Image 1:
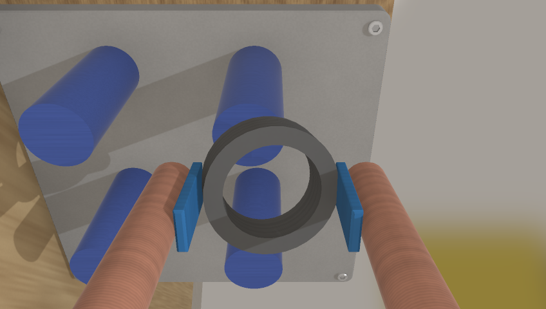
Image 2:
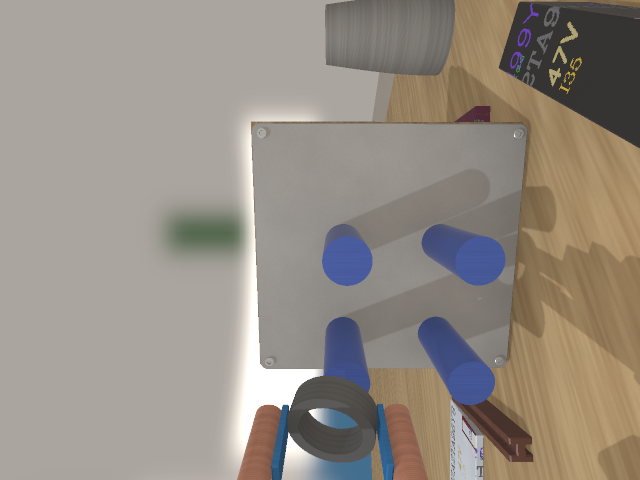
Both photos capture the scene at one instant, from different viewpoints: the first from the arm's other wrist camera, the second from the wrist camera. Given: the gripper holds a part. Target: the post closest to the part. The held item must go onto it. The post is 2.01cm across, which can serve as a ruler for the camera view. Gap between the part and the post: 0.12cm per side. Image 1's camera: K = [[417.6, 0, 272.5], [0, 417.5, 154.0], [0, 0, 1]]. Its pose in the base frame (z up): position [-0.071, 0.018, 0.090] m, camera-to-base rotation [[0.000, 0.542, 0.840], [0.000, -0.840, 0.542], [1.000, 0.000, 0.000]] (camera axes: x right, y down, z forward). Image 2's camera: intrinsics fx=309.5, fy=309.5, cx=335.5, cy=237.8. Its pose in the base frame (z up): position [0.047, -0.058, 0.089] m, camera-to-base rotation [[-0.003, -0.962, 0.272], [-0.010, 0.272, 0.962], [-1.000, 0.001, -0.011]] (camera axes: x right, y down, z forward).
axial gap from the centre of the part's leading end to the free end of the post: 17 mm
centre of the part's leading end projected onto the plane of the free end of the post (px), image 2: (335, 380)
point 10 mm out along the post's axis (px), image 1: (246, 156)

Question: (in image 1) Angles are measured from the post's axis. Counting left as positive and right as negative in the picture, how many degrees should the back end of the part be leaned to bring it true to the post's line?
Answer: 10°
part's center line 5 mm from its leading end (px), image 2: (332, 419)
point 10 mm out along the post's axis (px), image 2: (347, 400)
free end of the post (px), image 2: (346, 384)
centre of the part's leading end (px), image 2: (335, 407)

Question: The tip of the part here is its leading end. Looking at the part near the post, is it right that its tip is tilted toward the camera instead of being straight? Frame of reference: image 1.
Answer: No

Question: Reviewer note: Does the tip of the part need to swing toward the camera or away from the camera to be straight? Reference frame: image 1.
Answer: The tip needs to swing 15° toward the camera.

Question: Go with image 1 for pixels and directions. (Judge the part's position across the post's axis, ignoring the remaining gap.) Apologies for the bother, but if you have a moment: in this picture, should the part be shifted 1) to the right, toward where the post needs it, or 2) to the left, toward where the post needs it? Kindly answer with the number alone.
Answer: 2

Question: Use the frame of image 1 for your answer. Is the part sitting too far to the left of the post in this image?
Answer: No
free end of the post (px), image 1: (248, 136)
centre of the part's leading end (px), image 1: (265, 177)

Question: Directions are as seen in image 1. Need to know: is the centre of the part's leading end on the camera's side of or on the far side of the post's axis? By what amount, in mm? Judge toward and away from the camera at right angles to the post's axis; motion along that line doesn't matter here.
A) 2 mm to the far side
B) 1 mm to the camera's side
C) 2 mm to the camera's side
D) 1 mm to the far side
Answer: A

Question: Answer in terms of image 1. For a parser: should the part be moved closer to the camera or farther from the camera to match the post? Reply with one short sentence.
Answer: It should be moved closer to the camera.
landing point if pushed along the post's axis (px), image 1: (266, 142)
